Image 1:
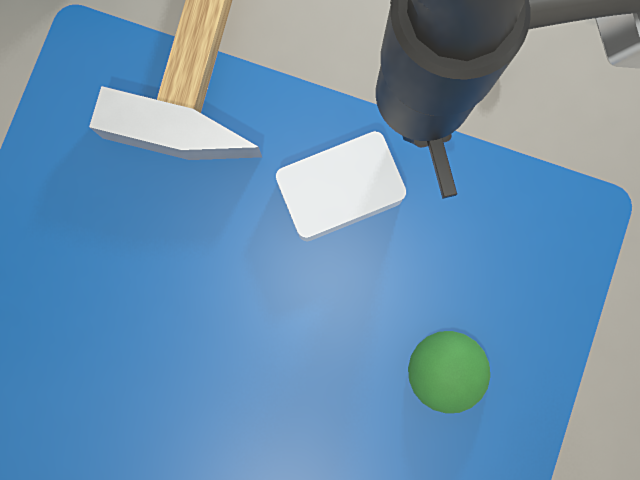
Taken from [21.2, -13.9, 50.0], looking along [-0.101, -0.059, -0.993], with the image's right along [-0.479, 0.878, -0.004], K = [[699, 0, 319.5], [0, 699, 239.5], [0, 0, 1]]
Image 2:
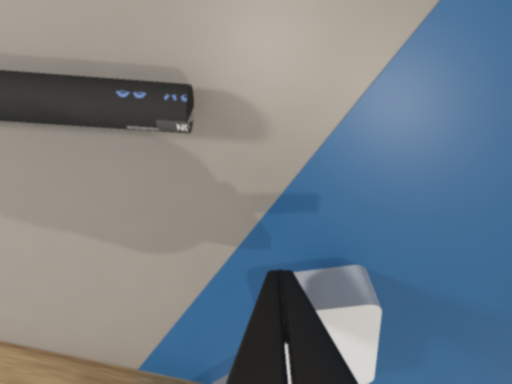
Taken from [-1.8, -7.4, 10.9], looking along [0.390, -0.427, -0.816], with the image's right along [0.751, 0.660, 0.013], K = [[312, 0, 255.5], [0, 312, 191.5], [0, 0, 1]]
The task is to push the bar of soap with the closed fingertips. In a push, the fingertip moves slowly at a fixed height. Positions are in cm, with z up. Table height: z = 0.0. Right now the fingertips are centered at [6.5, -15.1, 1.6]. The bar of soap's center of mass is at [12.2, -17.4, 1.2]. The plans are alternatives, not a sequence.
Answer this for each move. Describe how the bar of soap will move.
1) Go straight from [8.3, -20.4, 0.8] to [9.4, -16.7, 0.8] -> It slides, and turns clockwise by about 25° (seen from above).
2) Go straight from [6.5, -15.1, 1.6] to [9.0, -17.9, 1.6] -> It slides, and turns counterclockwise by about 15° (seen from above).
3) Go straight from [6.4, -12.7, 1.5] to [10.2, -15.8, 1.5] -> It slides along with almost no turn.
